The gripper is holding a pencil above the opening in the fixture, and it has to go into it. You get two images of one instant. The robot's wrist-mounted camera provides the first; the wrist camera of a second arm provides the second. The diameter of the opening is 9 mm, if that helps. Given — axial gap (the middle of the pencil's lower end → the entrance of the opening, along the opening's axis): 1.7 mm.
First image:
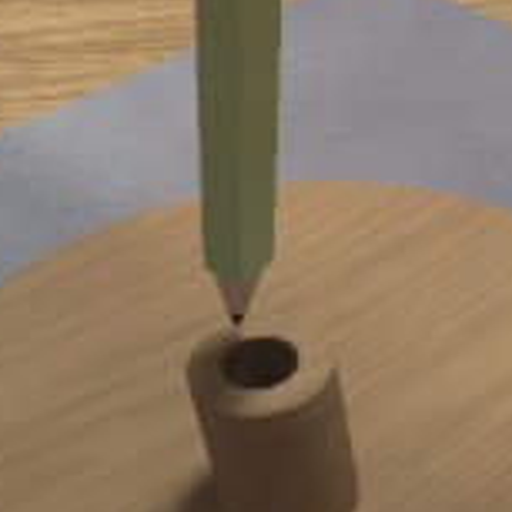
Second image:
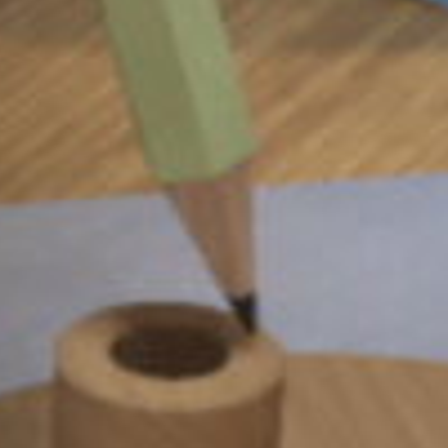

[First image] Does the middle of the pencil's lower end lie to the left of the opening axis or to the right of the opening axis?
Left
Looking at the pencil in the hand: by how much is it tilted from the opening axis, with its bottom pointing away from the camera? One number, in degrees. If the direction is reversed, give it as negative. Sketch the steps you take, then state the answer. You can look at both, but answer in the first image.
If it were straight, the pencil would be seen about 47° from end-on
It's seen about 32° from end-on
Its back end leans 47 - 32 = 15° nearer to the camera, so its bottom points further from the camera
So: 15
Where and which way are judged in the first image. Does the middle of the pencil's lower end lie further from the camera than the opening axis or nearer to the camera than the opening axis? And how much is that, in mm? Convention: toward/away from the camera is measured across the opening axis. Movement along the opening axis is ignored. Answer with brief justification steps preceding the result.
The first image: bottom at [237, 322], opening at [259, 361]
The second image: bottom at [251, 331], opening at [169, 350]
Let g be the gap along the axis, d the offset away from the first image's camera, and s the offset to the right in the first image
s ≈ -1.5 mm
In the first image it looks 5.3 mm out along the axis: 0.71 g + 0.7 d = 5.3
In the second image it looks 6.0 mm across the axis (right is positive): 0.98 d - 0.19 s = 6.0
Solving: g = 1.7 mm, d = 5.8 mm
So: Further, 5.8 mm
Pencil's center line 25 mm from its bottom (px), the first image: [237, 199]
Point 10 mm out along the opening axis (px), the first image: [246, 301]
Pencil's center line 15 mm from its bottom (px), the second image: [201, 159]
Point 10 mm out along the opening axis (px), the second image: [173, 230]
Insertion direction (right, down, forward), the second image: [0.02, 0.91, 0.42]
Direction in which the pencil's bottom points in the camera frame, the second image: [0.31, 0.85, 0.42]
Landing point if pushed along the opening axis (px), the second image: [250, 351]
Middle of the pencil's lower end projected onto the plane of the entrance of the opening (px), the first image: [239, 332]
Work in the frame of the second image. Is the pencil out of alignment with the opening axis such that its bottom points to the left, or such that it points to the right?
Right
